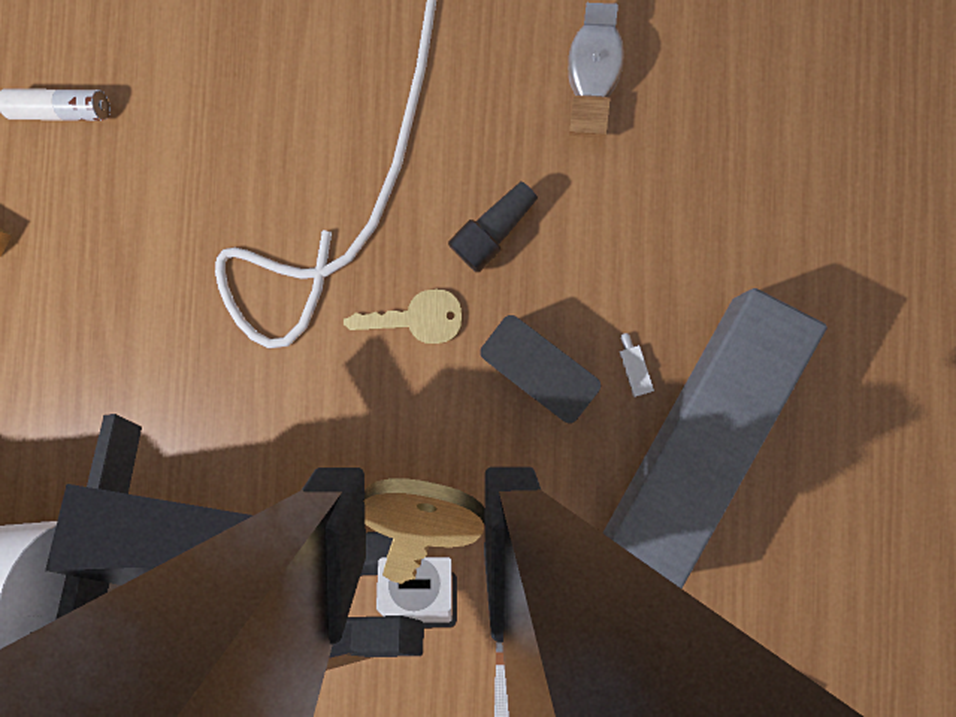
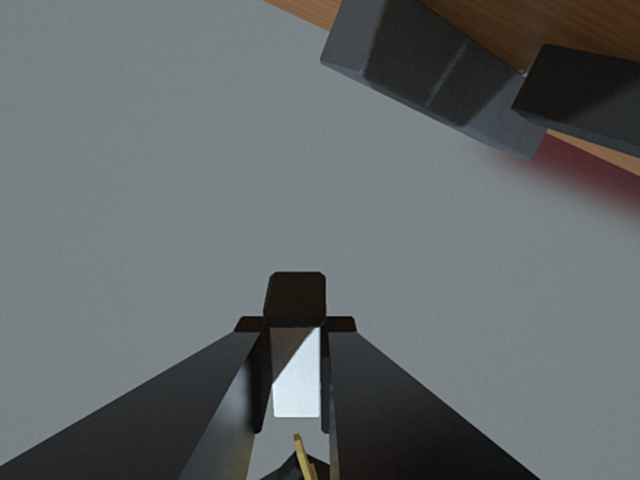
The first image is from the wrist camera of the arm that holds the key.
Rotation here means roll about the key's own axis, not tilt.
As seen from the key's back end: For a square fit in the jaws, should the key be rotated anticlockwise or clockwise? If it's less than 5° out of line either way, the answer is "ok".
anticlockwise
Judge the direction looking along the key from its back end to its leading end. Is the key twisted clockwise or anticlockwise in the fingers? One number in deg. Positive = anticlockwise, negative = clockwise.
-9
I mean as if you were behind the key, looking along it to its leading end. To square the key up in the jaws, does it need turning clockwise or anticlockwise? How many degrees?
anticlockwise, 9°
